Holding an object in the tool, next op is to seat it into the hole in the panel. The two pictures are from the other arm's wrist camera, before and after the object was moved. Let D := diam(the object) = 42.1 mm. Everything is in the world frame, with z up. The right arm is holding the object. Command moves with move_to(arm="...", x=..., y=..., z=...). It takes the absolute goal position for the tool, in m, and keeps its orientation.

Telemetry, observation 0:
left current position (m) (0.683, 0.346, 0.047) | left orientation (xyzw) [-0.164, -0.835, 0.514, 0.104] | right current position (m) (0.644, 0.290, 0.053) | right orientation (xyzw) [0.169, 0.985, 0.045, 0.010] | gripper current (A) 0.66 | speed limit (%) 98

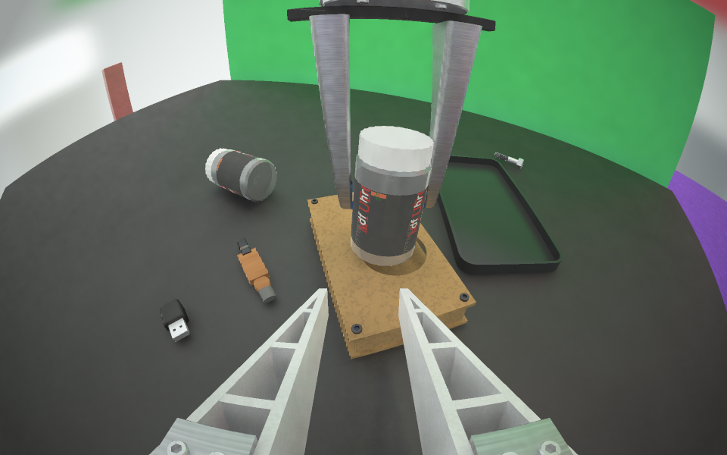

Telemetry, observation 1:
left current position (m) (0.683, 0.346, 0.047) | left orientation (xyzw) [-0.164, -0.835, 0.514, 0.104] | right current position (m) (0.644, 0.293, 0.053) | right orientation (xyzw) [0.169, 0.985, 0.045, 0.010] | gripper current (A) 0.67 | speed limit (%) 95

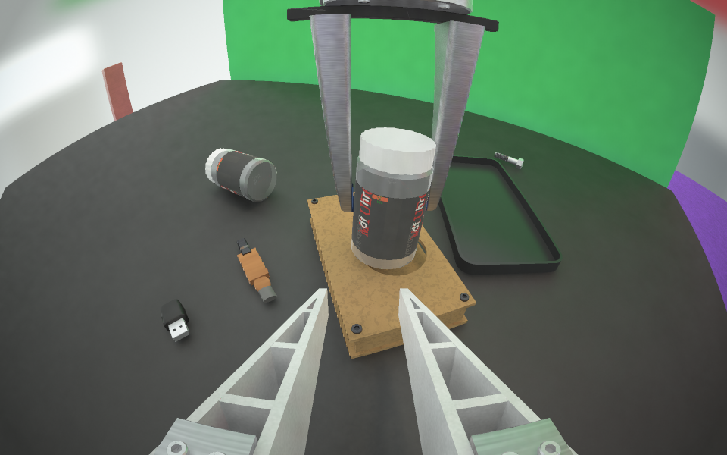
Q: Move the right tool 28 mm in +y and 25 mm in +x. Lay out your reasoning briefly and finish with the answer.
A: Now at (0.644, 0.293, 0.053)
Move by (0.025, 0.028, 0.000)
x: 0.644 + 0.025 = 0.669
y: 0.293 + 0.028 = 0.321
z: 0.053 + 0.000 = 0.053
=> move_to(arm="right", x=0.669, y=0.321, z=0.053)
